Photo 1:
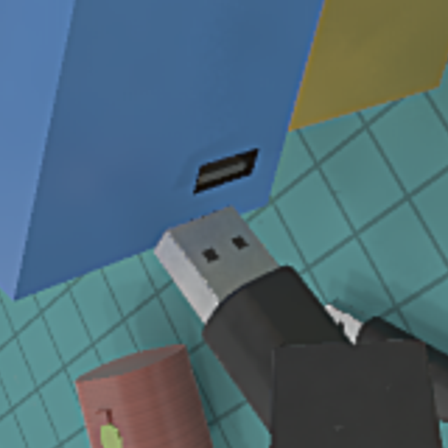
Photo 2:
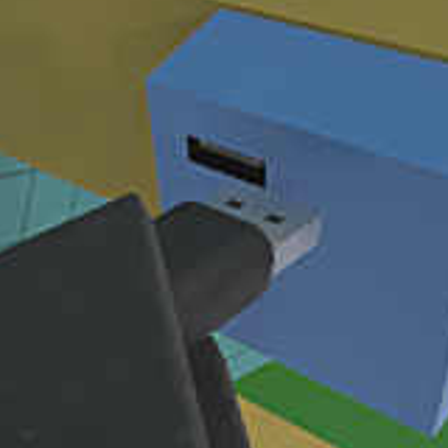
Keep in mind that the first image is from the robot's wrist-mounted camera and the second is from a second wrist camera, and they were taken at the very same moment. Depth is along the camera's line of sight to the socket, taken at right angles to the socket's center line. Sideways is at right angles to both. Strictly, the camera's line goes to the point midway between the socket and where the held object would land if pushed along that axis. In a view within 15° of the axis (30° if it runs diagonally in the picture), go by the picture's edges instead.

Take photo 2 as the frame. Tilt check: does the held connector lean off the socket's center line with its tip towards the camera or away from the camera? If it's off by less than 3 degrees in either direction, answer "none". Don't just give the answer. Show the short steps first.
If it were straight, the held connector would be seen about 53° from end-on
It's seen about 38° from end-on
Its back end leans 53 - 38 = 15° towards the camera, so its tip points away from the camera
Answer: away
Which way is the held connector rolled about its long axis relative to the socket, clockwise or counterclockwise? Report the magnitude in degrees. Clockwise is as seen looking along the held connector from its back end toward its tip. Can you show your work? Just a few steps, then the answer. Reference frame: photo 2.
Across its tip, its midline runs from (234, 195) to (322, 227)
Matched to the socket, that would run from (235, 194) to (322, 228)
So it's rolled about 1° counterclockwise
Answer: 1 degree counterclockwise
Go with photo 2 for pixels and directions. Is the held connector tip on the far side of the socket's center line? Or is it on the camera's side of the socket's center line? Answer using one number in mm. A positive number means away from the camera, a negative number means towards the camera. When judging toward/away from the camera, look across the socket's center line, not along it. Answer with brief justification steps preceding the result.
Photo 2: tip at (277, 211), socket at (225, 161)
Photo 1: tip at (193, 226), socket at (227, 170)
Let g be the gap along the axis, d the offset away from photo 2's camera, and s the offset to the right in photo 2
s ≈ 9.1 mm
In photo 2 it looks 0.1 mm out along the axis: 0.79 g + 0.61 d - 0.03 s = 0.1
In photo 1 it looks 8.5 mm across the axis (down is positive): -1.0 d + 0.06 s = 8.5
Solving: g = 6.6 mm, d = -8.0 mm
Answer: -8.0
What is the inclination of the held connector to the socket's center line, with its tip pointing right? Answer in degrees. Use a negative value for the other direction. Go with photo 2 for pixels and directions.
10
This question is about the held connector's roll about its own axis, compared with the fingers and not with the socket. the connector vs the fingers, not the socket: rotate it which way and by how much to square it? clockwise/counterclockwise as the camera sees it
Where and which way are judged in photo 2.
counterclockwise, 17°
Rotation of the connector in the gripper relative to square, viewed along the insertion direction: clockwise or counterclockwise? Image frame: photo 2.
Clockwise
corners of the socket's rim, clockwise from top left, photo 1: (200, 165), (259, 147), (252, 174), (192, 194)
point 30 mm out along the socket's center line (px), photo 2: (83, 307)
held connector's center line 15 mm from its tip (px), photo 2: (205, 258)
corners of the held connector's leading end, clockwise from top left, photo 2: (237, 179), (325, 211), (318, 244), (232, 210)
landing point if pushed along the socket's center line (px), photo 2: (306, 178)
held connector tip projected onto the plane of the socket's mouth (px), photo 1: (162, 202)
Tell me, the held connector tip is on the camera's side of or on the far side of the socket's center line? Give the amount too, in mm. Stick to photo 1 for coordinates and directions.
8.3 mm to the camera's side
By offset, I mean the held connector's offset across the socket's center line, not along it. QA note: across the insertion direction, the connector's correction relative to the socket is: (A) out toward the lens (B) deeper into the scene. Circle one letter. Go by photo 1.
B
